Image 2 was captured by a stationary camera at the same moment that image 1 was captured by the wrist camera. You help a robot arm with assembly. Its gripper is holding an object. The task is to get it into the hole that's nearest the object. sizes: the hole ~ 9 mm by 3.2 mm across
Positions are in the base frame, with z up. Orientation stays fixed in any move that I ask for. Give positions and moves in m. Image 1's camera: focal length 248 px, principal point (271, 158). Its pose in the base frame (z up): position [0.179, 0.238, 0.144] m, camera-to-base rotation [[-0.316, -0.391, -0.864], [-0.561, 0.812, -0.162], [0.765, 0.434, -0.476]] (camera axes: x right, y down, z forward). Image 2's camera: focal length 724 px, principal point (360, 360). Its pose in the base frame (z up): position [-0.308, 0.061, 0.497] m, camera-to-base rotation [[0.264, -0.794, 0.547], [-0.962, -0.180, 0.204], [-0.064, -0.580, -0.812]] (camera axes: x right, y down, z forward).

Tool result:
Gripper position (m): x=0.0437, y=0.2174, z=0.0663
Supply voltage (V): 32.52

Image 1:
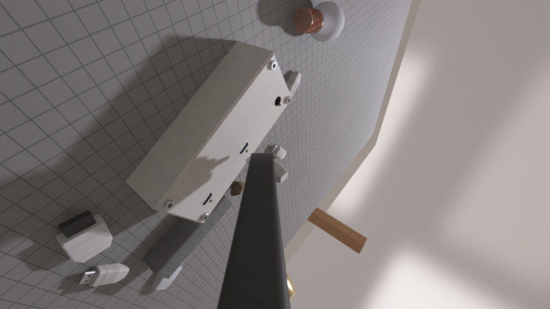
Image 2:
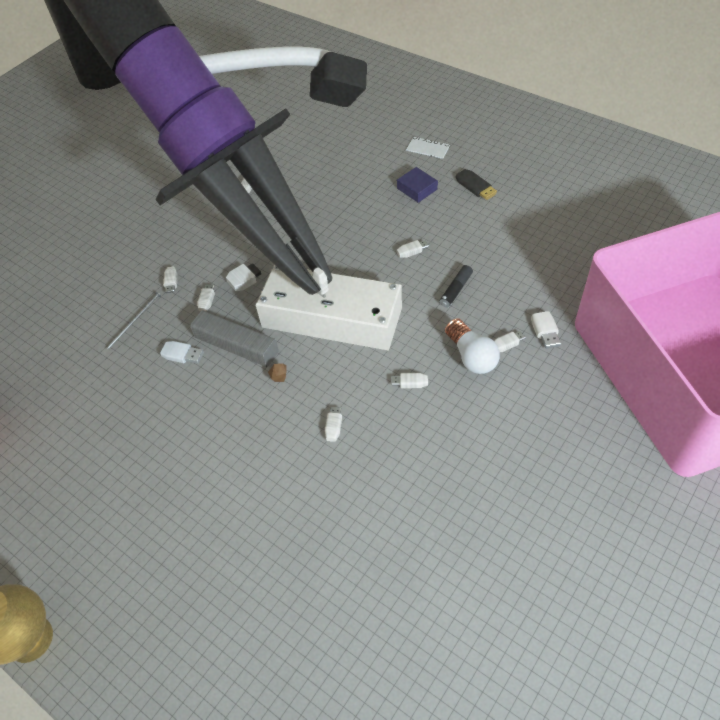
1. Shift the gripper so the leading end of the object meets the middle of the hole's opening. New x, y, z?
x=0.0434, y=0.2137, z=0.0581
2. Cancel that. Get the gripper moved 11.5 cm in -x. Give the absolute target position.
x=-0.0713, y=0.2174, z=0.0663
